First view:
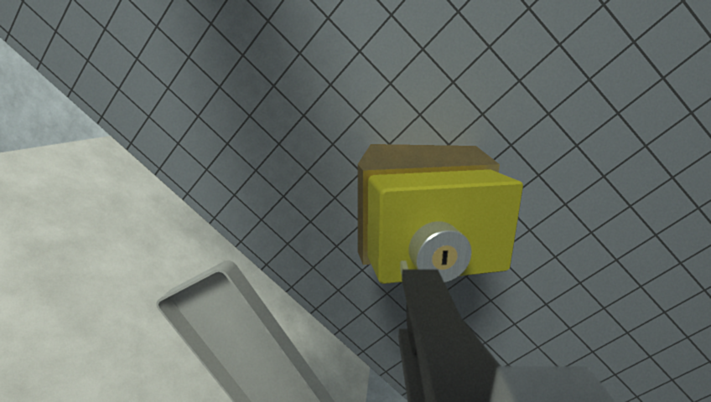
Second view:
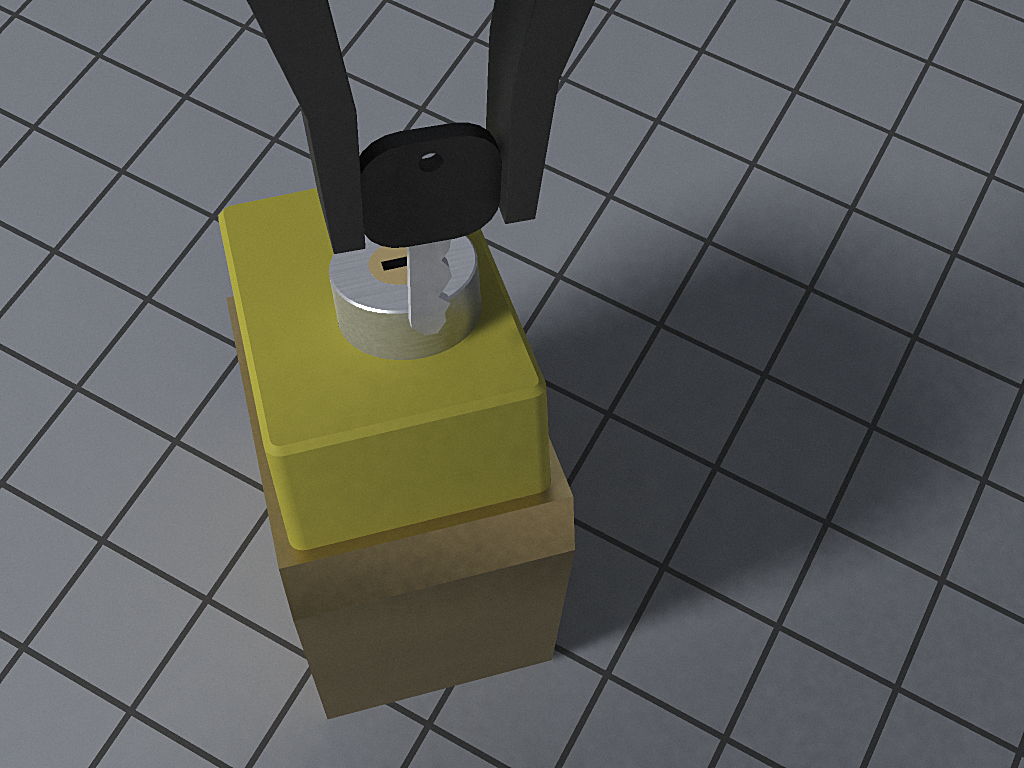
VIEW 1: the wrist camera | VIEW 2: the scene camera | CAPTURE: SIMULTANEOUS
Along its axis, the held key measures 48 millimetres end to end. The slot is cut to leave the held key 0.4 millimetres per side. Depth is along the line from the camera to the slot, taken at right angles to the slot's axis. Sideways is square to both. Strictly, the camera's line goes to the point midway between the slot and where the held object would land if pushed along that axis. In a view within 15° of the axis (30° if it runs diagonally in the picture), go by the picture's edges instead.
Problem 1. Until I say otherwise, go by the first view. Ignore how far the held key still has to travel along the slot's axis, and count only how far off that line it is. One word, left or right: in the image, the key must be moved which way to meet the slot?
right
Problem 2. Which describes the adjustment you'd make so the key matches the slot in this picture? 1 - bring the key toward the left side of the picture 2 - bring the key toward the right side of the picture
2
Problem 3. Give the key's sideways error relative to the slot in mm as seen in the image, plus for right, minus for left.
-18.3 mm
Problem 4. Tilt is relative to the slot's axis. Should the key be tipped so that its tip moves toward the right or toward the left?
Its tip should move toward the left.
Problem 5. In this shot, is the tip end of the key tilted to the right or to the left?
It's tilted to the right.
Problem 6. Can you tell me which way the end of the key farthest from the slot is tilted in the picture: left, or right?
Left
